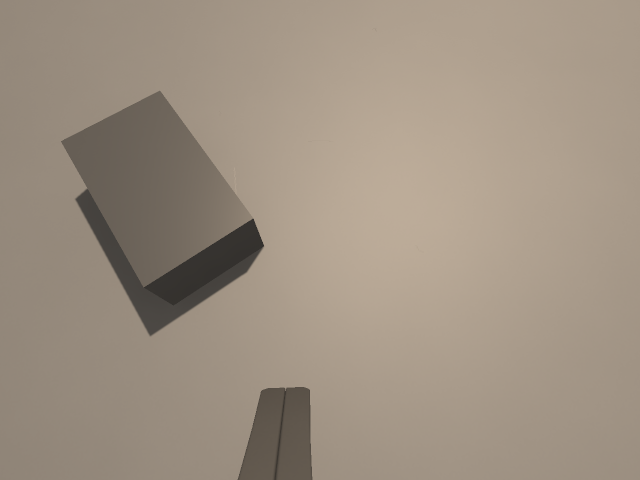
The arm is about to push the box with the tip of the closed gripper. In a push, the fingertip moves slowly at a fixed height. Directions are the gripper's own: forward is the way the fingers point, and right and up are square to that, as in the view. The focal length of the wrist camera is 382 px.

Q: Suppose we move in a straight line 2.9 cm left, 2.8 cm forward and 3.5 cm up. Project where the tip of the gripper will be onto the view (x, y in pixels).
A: (195, 243)

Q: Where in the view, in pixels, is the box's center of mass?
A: (166, 195)

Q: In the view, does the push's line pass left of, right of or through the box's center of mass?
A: Through it

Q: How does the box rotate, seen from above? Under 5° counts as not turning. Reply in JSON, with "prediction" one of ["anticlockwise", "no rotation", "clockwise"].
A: {"prediction": "no rotation"}

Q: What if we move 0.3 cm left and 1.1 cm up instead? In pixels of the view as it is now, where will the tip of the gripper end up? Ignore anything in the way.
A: (273, 358)
